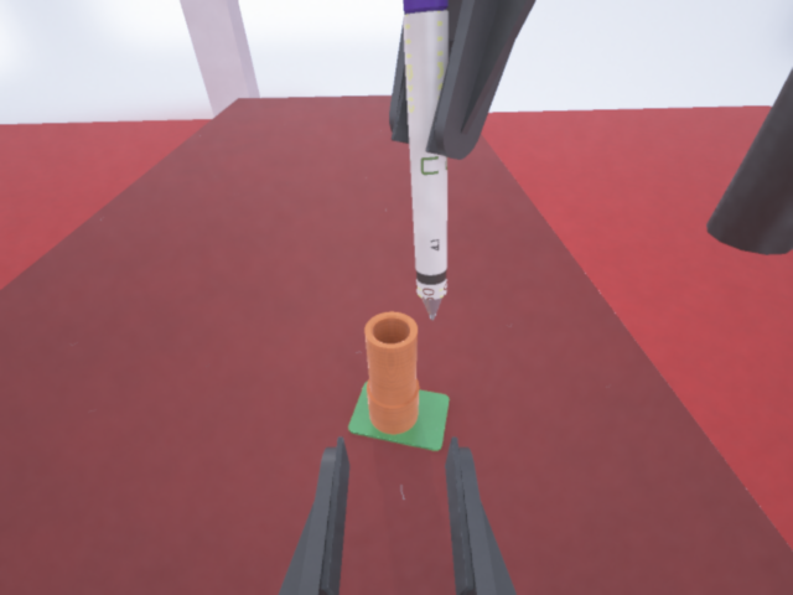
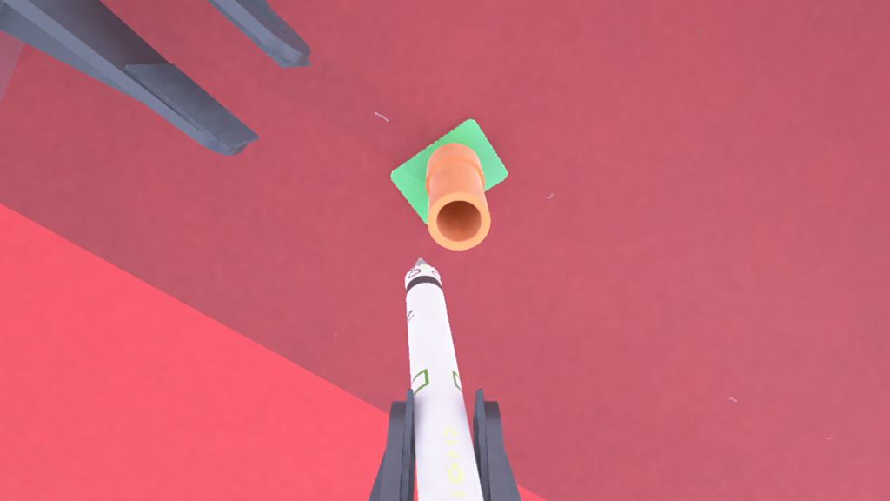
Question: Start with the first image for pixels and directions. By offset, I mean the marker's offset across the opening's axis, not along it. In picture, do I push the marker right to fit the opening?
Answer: No
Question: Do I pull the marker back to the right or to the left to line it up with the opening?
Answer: left
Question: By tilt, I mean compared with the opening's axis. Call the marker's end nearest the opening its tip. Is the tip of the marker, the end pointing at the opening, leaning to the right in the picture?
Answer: Yes
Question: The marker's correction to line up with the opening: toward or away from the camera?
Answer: Away
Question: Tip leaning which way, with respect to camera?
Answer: Toward the camera.
